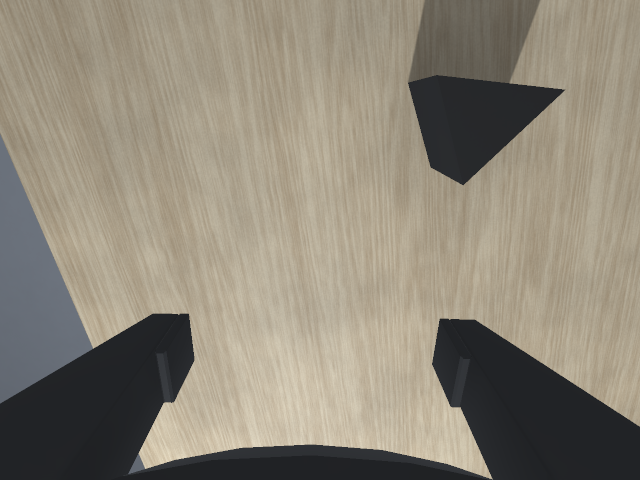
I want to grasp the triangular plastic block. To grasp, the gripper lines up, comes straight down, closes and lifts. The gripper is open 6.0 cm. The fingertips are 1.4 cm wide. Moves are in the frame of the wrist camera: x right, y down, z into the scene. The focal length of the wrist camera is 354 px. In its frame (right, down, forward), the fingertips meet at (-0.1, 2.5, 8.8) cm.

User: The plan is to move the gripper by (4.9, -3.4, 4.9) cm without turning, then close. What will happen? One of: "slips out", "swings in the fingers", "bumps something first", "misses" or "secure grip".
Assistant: misses

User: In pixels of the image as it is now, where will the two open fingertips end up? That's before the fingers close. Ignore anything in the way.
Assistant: (364, 212) and (519, 215)

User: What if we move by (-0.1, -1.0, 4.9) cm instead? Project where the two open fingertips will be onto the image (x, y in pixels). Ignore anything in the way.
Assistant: (235, 275) and (390, 278)

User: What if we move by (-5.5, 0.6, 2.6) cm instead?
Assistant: (52, 331) and (239, 335)

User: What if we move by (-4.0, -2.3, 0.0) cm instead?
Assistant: (29, 242) and (272, 247)

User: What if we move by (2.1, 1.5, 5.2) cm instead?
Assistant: (293, 339) and (444, 342)

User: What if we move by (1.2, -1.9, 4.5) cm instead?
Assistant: (268, 253) and (428, 256)

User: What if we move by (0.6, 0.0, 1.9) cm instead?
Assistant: (236, 320) and (435, 324)

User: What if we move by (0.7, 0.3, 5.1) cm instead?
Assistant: (258, 309) and (411, 312)
